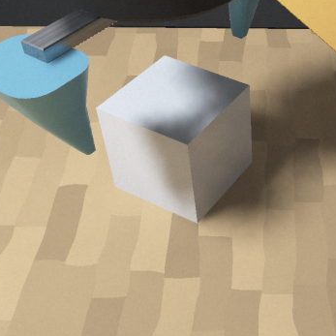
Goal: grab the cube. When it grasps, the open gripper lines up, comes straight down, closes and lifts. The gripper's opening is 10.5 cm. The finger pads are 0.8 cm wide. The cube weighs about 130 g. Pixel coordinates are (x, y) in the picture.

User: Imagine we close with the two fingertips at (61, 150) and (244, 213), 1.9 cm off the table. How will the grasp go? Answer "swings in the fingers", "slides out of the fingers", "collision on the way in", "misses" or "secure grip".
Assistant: secure grip
